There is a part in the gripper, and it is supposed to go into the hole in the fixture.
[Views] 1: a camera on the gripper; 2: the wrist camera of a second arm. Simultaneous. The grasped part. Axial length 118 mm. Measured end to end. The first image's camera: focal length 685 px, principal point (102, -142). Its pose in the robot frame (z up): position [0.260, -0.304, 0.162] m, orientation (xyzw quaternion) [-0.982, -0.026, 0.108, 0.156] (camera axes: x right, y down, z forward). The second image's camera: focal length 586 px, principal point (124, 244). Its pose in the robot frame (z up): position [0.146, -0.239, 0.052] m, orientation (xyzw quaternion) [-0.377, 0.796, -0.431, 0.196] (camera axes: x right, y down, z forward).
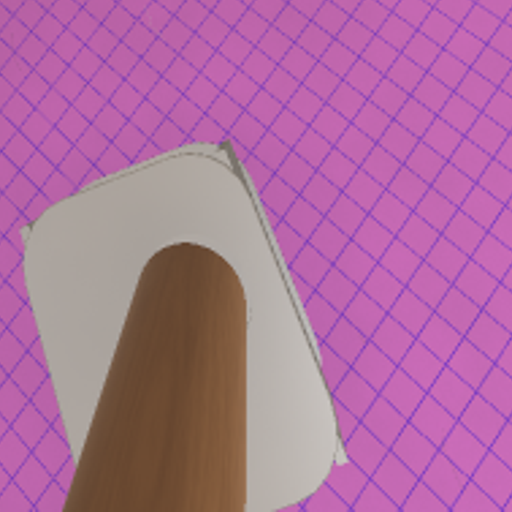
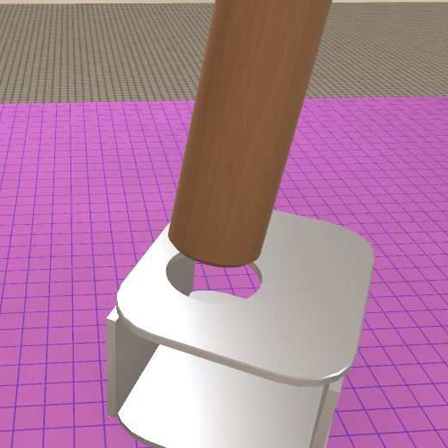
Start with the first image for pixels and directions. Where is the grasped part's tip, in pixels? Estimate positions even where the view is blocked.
(191, 297)

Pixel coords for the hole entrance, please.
(195, 296)

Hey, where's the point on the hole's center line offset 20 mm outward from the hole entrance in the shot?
(189, 318)

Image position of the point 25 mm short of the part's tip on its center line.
(182, 350)

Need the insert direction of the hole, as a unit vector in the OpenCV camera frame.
[0.20, 0.31, 0.93]

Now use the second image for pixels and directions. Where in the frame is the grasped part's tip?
(212, 248)

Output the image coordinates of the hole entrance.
(213, 273)

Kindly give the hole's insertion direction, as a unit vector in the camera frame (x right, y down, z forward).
[-0.01, 0.83, 0.55]

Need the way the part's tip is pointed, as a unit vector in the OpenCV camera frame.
[-0.15, 0.89, 0.43]

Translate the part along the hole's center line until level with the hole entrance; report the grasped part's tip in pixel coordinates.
(209, 276)

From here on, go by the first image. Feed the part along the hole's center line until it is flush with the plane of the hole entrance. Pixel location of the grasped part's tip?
(194, 286)

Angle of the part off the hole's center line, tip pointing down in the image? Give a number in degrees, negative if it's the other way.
-11

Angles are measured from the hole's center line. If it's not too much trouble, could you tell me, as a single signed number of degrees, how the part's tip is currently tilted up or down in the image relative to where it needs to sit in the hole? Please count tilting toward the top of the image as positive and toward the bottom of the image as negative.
+11°

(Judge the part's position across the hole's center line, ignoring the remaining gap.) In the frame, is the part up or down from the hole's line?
It's up from the line in the frame.

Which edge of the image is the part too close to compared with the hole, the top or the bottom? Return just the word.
top
